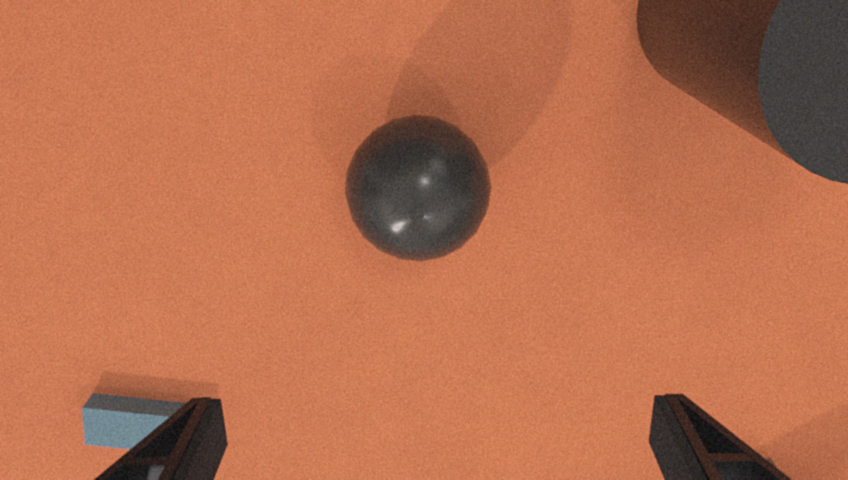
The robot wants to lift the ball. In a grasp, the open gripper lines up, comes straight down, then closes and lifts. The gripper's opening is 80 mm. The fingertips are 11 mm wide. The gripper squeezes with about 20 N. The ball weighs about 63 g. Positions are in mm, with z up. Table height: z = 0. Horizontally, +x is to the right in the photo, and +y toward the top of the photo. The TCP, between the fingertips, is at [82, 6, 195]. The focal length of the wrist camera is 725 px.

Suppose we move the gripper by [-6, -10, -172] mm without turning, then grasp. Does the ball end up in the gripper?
Yes.

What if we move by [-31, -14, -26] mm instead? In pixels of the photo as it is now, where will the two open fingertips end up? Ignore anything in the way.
[127, 400] and [476, 397]

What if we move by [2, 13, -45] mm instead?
[277, 257] and [612, 253]

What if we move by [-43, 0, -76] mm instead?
[143, 254] and [423, 251]
